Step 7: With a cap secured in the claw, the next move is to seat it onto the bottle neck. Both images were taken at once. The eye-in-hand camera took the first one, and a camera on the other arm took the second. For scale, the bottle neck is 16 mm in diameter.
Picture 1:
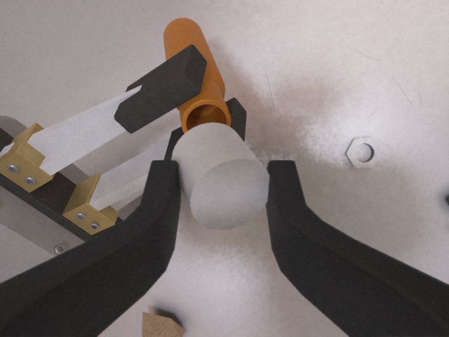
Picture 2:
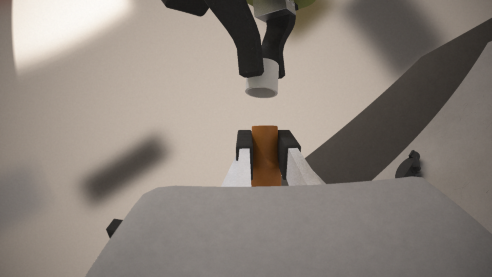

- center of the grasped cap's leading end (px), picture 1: (207, 155)
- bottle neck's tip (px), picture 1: (206, 123)
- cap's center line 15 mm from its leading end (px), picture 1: (226, 186)
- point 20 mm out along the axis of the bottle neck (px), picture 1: (215, 156)
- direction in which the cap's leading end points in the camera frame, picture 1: [-0.33, -0.53, 0.78]
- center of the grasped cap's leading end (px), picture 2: (261, 93)
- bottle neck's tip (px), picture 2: (264, 126)
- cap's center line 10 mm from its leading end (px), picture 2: (262, 78)
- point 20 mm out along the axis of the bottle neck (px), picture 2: (264, 94)
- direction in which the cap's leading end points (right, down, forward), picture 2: [-0.08, 0.99, -0.15]
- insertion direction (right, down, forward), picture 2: [0.01, 1.00, 0.00]
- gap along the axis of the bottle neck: 20.4 mm
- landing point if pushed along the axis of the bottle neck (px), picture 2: (261, 126)
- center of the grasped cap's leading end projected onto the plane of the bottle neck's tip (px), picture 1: (199, 121)
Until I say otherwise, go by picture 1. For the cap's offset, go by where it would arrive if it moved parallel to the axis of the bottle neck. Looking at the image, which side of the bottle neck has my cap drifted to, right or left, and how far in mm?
Left, 2.1 mm
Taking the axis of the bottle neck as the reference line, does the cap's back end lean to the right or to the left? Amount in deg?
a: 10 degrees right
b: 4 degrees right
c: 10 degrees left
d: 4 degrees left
a
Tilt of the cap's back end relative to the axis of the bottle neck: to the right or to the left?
right
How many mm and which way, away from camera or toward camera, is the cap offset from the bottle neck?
1.2 mm toward the camera.
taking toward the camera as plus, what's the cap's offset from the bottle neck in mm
+1.2 mm
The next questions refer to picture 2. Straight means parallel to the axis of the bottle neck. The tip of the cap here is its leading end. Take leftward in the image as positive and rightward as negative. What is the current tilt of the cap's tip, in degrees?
4°
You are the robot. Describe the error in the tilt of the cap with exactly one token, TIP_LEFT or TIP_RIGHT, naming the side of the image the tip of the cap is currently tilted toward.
TIP_LEFT
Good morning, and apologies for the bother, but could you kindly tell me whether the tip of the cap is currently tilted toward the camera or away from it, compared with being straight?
Toward
